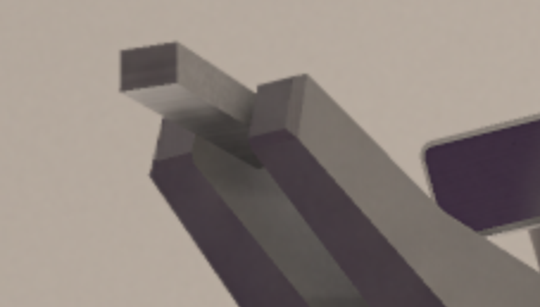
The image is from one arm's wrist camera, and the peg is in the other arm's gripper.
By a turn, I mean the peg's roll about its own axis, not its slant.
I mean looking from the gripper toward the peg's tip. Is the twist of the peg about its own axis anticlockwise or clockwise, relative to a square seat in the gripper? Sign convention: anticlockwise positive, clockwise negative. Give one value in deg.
6
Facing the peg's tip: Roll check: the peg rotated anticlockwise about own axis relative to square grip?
No
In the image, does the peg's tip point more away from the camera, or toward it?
Toward
